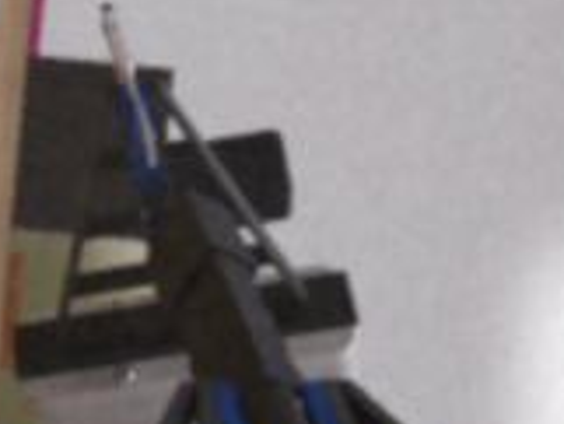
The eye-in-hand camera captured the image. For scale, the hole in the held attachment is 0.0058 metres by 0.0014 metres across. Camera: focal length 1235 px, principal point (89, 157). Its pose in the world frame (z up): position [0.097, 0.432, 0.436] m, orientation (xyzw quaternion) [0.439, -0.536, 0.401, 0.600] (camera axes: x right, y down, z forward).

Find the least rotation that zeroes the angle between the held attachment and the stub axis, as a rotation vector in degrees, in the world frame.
[0, 0, 1]

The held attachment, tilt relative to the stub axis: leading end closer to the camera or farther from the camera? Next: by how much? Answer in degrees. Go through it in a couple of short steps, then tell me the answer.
If it were straight, the held attachment would be seen about 22° from end-on
It's seen about 21° from end-on
Its rear end leans 22 - 21 = 1° closer to the camera, so its leading end points farther from the camera
=> 1° farther

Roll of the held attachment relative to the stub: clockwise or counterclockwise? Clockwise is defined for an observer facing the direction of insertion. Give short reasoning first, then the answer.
Across its leading end, its midline runs from (166, 269) to (207, 198)
Matched to the stub, that would run from (189, 273) to (184, 194)
So it's rolled about 33° clockwise
=> Clockwise

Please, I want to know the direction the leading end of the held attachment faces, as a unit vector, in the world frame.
[-0.02, -1.00, -0.05]

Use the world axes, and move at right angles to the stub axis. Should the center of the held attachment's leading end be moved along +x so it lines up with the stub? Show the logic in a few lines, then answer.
Move right ≈ -1.1 mm, along [0.42, -0.04, 0.91]
Move farther from the camera ≈ 4.2 mm, along [-0.91, -0.02, 0.42]
x: -1.1 × 0.42 + 4.2 × -0.91 = -4.3 mm
=> No

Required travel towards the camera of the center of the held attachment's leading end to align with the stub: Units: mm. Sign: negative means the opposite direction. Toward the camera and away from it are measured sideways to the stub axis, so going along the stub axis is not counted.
-4.2
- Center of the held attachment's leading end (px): (186, 233)
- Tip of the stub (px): (151, 152)
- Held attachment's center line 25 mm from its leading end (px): (214, 304)
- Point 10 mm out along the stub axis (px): (157, 169)
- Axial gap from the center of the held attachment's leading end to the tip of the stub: 53.0 mm
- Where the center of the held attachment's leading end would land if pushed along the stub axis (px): (150, 129)
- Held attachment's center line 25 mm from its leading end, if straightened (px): (212, 308)
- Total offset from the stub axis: 4.4 mm
